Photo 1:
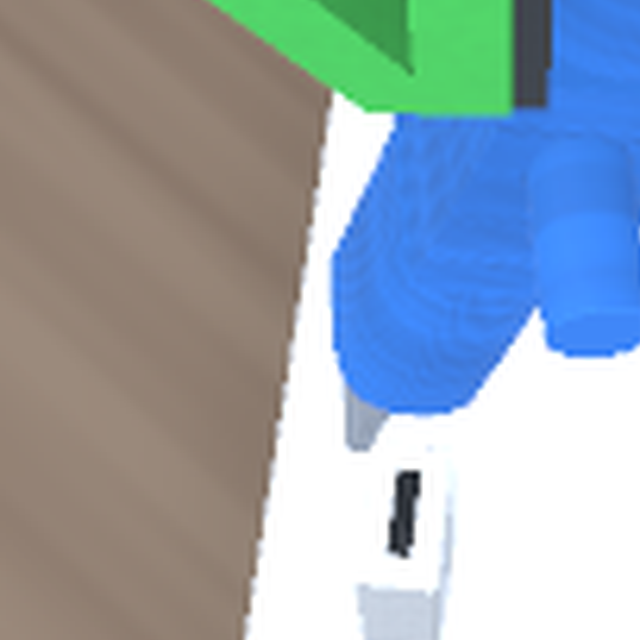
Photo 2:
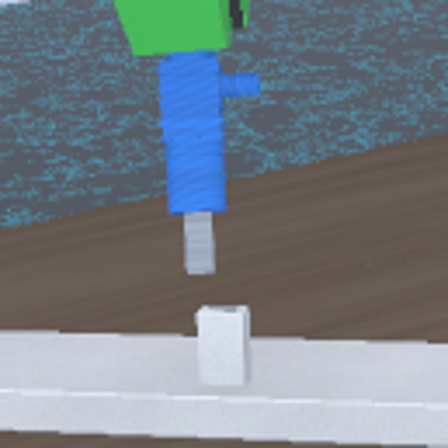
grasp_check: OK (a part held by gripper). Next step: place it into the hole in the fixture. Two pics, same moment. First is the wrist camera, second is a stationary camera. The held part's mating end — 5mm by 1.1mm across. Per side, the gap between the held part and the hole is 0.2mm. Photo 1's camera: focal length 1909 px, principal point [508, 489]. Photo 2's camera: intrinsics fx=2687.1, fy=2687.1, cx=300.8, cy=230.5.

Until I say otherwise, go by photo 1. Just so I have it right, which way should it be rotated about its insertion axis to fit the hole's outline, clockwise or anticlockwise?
Clockwise
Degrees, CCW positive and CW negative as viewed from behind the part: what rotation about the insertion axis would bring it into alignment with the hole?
-12°
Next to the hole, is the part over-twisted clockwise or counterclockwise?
counterclockwise
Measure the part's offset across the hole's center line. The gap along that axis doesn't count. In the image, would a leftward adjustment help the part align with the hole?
No
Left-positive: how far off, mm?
2.2 mm
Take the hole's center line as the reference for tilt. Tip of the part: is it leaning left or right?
Left.
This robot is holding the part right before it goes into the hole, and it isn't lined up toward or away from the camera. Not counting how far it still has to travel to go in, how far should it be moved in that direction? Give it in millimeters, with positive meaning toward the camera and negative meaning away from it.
+3.5 mm
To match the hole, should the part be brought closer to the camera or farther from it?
Closer
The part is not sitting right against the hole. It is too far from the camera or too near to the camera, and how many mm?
Too far from the camera, by 3.5 mm.
